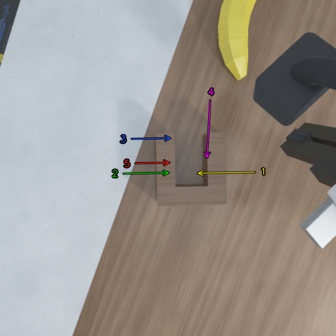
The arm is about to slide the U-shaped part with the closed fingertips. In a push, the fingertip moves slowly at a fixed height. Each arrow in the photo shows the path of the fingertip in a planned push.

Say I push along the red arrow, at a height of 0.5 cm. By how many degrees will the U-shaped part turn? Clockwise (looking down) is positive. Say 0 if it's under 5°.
18
